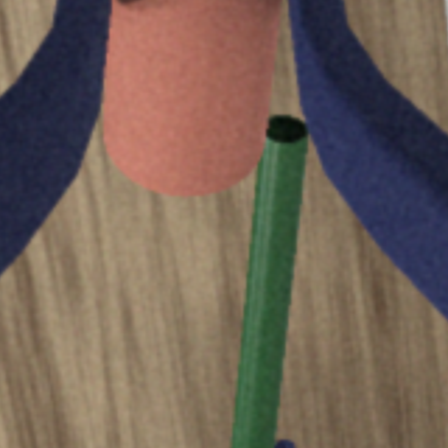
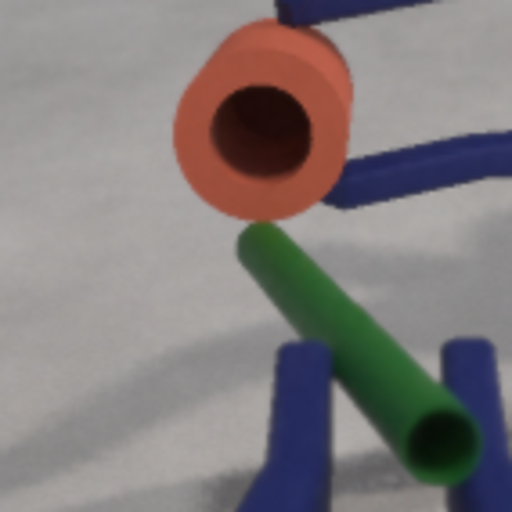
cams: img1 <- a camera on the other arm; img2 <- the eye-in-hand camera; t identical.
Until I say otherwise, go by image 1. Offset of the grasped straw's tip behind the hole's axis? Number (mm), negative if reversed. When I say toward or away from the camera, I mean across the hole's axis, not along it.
2.4
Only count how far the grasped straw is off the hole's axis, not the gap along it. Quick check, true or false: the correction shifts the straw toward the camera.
True
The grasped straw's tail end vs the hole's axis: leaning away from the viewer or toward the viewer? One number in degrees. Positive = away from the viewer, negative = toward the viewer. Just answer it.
-11
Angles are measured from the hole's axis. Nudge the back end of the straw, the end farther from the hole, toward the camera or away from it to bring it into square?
Away from it
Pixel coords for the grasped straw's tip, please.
(285, 129)
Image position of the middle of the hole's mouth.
(184, 132)
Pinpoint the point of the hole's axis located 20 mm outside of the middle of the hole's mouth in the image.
(174, 263)
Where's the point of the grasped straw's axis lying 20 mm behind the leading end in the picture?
(268, 288)
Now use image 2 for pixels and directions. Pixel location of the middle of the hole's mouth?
(261, 135)
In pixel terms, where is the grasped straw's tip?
(262, 247)
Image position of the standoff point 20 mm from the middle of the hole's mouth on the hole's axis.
(247, 170)
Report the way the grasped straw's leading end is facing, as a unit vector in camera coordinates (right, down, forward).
[-0.21, -0.16, 0.96]
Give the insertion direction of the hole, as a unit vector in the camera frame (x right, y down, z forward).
[-0.02, -0.20, 0.98]
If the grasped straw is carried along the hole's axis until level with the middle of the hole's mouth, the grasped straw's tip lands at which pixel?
(262, 246)
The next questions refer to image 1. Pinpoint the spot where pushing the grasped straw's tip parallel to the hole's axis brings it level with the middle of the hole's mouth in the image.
(285, 124)
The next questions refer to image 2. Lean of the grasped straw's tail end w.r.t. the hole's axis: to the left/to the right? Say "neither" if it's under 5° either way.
Right
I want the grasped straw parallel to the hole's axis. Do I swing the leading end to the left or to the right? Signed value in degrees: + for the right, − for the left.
11
